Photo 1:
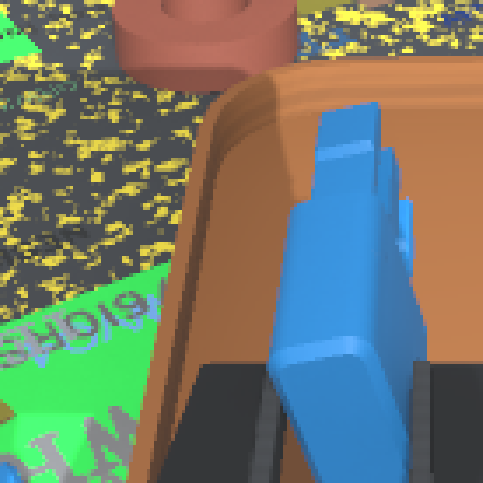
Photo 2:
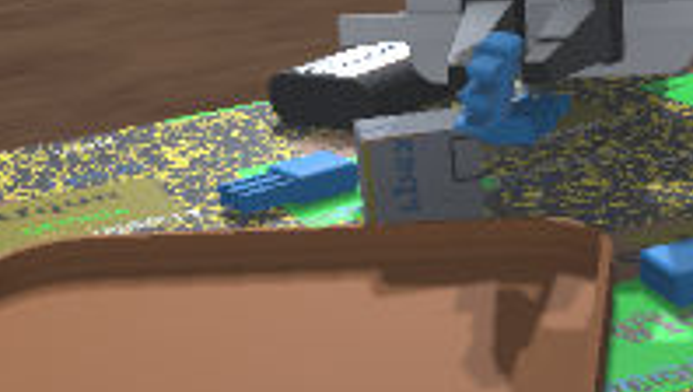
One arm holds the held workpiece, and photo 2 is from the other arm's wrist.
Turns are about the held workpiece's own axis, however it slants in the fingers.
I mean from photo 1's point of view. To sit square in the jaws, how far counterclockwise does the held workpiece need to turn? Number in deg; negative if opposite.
-15
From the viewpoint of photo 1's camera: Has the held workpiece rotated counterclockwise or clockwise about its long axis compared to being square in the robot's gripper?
Counterclockwise
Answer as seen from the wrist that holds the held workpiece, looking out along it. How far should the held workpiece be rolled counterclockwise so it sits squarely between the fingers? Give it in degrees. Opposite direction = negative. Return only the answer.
-15
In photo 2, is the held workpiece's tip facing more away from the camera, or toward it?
Toward
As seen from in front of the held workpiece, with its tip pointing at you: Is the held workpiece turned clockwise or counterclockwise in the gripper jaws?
Clockwise
